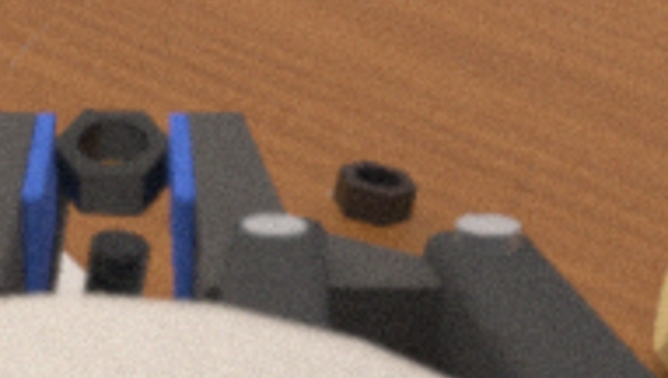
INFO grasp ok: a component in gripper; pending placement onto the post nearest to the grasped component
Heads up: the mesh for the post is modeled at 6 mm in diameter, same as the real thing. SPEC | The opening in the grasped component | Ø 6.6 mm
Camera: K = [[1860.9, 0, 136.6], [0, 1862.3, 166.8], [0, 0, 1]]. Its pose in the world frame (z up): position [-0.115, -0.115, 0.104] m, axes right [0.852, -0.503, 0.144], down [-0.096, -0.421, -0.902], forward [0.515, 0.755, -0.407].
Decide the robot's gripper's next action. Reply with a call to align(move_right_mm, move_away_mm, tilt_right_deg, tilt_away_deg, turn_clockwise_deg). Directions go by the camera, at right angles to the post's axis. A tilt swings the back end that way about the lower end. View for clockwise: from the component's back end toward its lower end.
align(1.6, 1.1, 7, 15, 0)
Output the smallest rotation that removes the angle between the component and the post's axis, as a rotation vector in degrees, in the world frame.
[-8, 14, 0]
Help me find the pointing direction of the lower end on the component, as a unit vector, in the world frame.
[0.25, 0.15, -0.96]
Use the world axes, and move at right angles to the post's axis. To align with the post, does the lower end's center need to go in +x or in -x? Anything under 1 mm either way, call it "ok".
+x
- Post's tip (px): [121, 241]
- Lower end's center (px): [113, 184]
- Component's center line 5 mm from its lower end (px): [112, 142]
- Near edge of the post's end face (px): [119, 255]
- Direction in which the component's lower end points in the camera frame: [0.00, 0.78, 0.63]
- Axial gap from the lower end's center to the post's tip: 6 mm
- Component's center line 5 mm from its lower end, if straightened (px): [120, 135]
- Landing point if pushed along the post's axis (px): [103, 244]
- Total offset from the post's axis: 2 mm
